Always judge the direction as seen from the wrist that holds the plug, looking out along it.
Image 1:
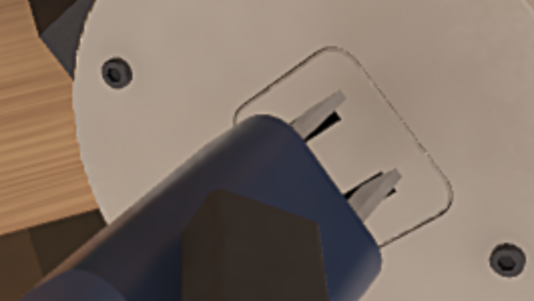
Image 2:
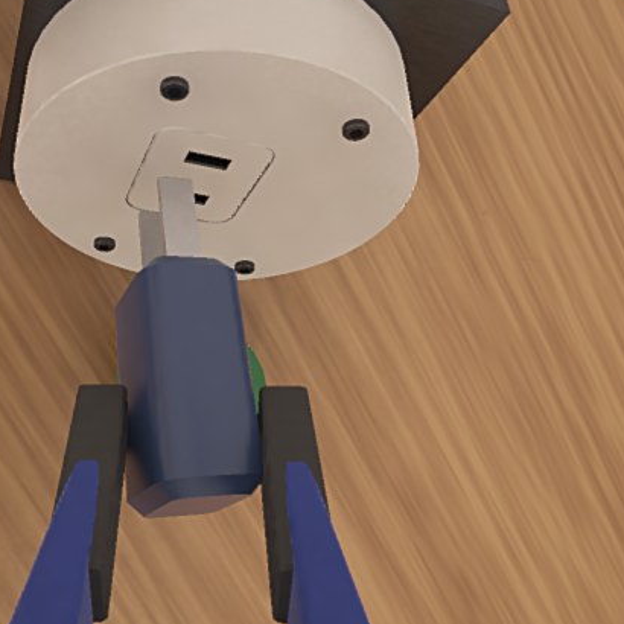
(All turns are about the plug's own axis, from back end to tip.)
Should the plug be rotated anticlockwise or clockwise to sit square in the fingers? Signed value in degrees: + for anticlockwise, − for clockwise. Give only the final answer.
19
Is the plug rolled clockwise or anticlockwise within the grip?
clockwise
